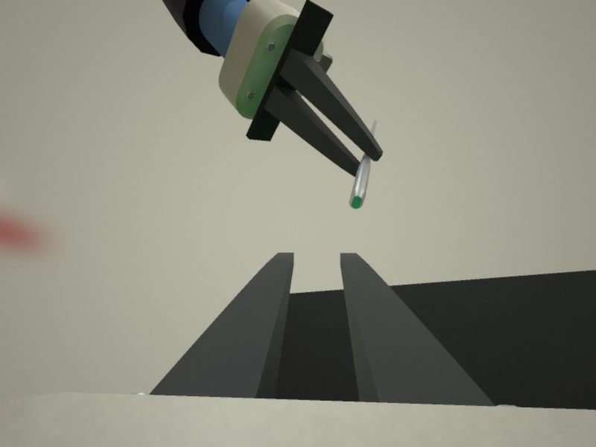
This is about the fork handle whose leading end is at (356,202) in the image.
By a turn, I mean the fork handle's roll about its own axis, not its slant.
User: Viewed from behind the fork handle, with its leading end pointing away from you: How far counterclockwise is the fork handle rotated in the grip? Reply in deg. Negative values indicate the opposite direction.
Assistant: -18.2
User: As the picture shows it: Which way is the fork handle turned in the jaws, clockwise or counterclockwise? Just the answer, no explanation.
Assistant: counterclockwise
